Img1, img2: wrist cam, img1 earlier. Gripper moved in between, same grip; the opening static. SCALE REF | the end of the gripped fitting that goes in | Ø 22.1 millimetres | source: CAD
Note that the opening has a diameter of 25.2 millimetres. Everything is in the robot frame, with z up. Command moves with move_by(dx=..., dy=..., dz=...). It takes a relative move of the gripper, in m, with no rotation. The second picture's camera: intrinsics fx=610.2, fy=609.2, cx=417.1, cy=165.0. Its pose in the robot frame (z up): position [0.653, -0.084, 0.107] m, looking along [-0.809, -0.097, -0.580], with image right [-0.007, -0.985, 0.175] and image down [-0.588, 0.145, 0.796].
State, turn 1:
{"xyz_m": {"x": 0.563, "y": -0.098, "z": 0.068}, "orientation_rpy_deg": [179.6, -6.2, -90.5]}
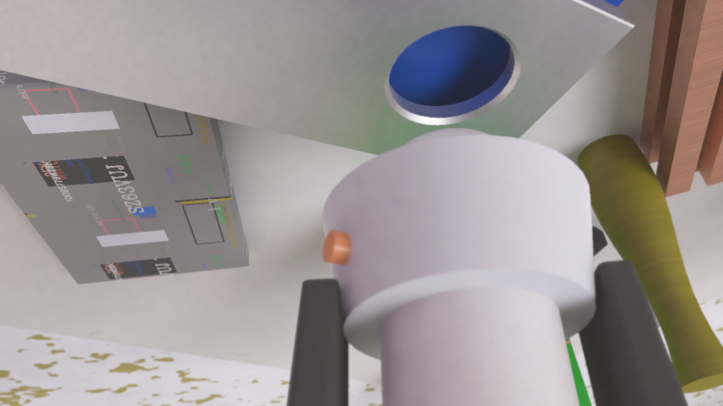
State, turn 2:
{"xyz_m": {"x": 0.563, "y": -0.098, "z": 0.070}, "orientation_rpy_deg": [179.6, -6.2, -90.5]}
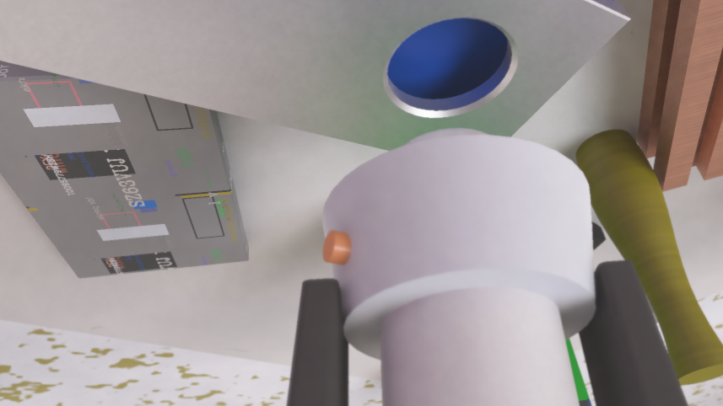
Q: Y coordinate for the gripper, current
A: -0.098
